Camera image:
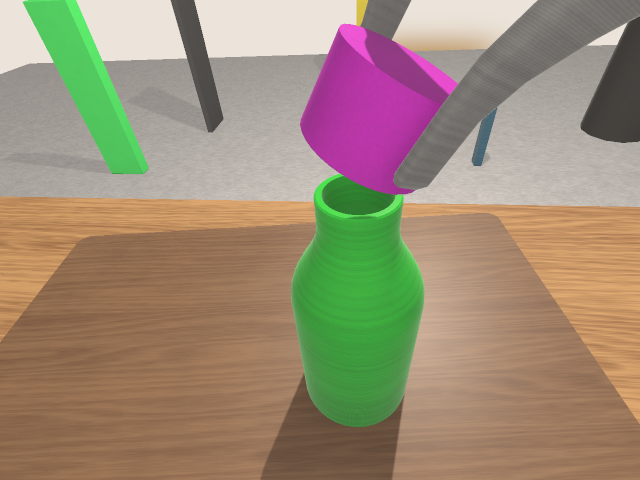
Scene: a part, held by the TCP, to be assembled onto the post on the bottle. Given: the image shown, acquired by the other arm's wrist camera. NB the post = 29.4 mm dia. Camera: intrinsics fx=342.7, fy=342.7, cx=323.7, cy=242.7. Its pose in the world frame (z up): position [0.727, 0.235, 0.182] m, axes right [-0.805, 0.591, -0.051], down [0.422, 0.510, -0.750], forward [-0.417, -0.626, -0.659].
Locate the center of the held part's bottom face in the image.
(362, 149)
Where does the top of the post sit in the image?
(358, 193)
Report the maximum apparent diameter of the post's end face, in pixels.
87 px
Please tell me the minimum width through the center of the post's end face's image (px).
48 px
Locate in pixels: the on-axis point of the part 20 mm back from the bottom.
(406, 74)
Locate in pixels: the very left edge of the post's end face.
(315, 192)
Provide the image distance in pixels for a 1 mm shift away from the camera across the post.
1.7
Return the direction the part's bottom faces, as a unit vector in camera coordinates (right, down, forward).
[-0.41, 0.65, 0.64]
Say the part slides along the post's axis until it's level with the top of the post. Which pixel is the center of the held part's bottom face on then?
(360, 218)
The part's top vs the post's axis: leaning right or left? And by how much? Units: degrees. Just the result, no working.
right, 27°
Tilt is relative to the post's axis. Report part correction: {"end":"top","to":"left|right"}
{"end":"top","to":"left"}
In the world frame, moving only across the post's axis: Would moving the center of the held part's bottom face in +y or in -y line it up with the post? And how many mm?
-y, 10.8 mm
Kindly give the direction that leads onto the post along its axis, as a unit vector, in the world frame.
[0.00, 0.00, -1.00]
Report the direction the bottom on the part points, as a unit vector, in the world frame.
[0.34, -0.31, -0.89]
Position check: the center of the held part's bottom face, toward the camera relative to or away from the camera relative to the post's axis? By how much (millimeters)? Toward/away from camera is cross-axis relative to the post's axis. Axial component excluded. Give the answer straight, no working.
toward, 13.5 mm
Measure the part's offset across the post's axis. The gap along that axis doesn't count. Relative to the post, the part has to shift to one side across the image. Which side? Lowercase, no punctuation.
left
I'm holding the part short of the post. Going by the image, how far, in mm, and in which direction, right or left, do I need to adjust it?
0.9 mm, left
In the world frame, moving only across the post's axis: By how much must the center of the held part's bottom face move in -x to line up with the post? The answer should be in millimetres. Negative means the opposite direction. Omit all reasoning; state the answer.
8.2
